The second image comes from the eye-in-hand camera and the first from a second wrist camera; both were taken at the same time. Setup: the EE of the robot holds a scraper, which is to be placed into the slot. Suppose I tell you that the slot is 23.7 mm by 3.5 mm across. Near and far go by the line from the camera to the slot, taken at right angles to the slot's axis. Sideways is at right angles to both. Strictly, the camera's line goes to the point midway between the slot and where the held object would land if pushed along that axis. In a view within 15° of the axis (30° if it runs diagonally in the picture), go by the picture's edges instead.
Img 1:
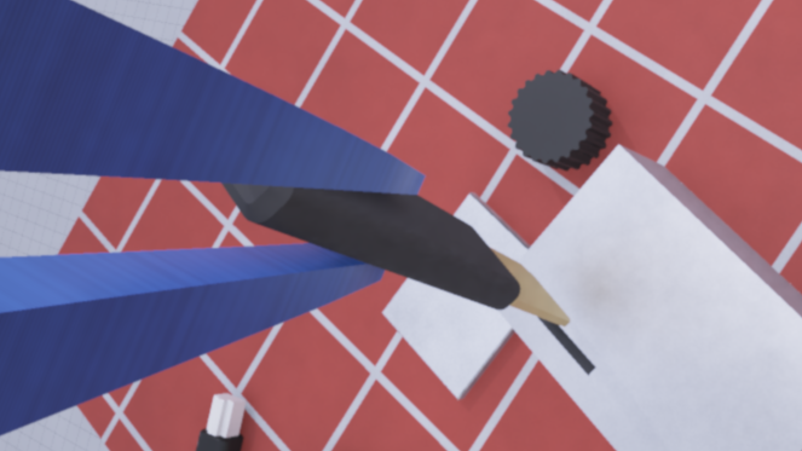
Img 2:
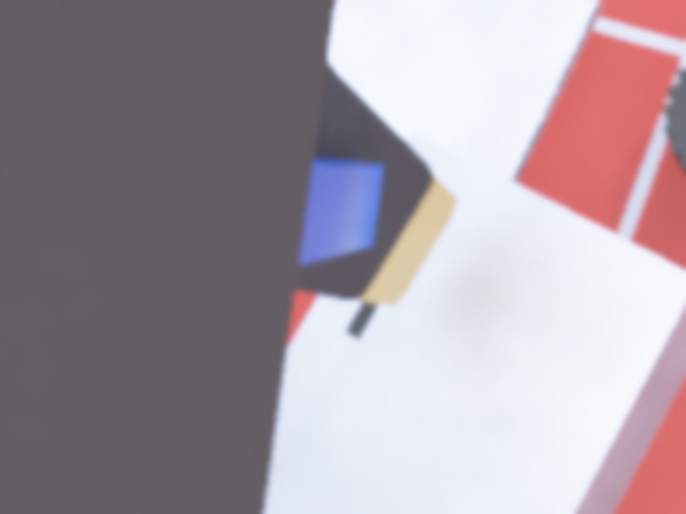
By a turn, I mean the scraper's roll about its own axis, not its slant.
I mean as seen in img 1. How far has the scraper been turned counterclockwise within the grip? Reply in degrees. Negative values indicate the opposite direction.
-21
